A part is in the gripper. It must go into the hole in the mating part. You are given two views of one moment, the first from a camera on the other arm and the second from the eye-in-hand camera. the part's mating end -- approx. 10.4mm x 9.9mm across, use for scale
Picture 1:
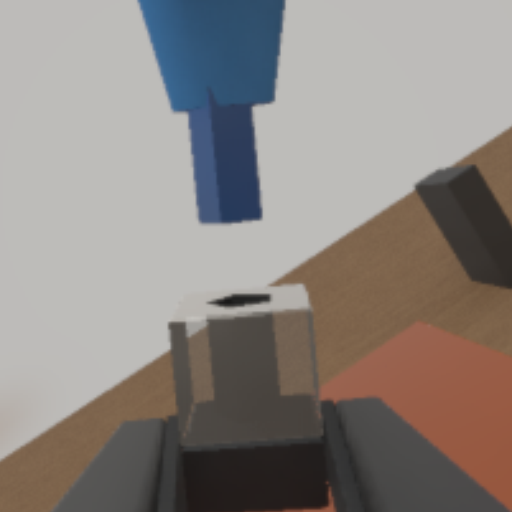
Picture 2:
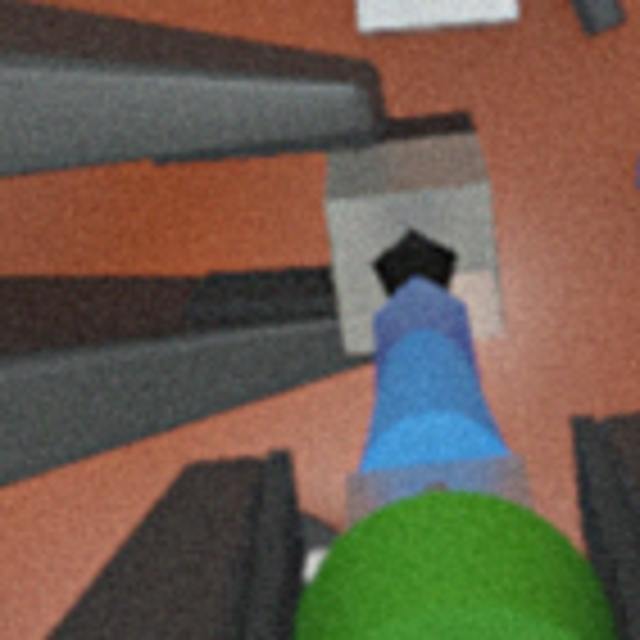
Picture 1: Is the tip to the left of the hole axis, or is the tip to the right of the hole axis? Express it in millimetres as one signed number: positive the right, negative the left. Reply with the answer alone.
0.0
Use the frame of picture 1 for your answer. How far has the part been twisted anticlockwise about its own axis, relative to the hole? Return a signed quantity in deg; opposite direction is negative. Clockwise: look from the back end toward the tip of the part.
0.0
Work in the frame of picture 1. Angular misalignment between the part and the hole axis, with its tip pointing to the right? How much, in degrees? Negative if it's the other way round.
0.0
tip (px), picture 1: (233, 220)
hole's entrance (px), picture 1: (241, 300)
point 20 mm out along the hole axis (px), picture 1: (229, 171)
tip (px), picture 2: (421, 319)
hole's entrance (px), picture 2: (416, 271)
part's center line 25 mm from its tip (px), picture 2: (433, 444)
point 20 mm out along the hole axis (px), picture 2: (424, 352)
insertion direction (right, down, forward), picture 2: [-0.03, -0.24, 0.97]
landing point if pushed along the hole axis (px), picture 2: (416, 271)
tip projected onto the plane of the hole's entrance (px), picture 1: (241, 300)
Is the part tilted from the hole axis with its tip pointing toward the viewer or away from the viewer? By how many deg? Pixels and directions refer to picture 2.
0.0 degrees
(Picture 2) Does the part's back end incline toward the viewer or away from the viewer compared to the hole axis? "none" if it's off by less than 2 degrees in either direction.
none
